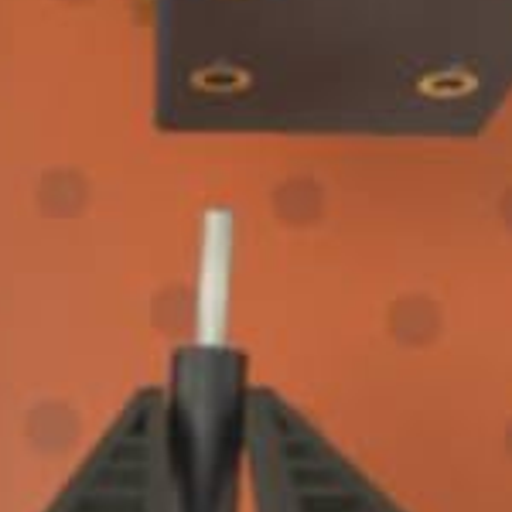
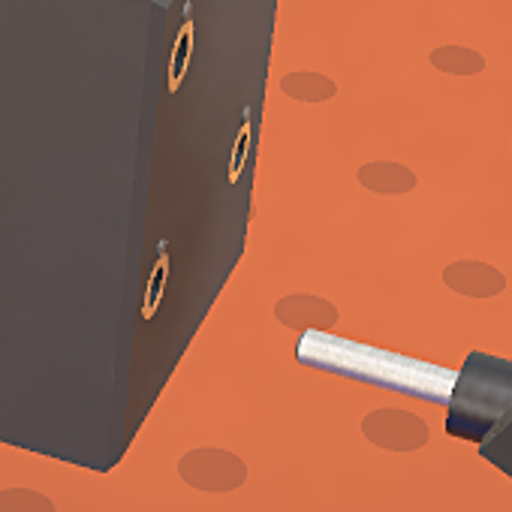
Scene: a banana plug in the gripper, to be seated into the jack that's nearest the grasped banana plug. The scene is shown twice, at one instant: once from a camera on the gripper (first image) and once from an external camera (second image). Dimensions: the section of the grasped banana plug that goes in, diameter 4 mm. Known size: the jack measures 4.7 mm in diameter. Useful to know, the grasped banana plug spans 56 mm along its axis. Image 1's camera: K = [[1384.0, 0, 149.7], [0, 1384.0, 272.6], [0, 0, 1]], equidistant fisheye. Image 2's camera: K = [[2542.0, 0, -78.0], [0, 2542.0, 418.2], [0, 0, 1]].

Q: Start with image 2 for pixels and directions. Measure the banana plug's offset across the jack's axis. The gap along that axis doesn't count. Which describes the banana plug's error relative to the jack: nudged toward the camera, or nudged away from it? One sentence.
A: It's nudged away from the camera.
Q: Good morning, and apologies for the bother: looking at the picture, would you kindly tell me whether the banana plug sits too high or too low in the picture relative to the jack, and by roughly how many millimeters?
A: Too low, by 1.9 mm
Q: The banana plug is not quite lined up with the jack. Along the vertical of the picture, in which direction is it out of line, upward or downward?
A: Downward
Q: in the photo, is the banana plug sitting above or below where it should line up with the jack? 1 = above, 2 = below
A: 2
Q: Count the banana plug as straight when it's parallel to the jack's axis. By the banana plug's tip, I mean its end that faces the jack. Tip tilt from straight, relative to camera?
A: 5° away from the camera.
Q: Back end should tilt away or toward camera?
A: away
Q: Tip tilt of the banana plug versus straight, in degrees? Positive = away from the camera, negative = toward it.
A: +5°
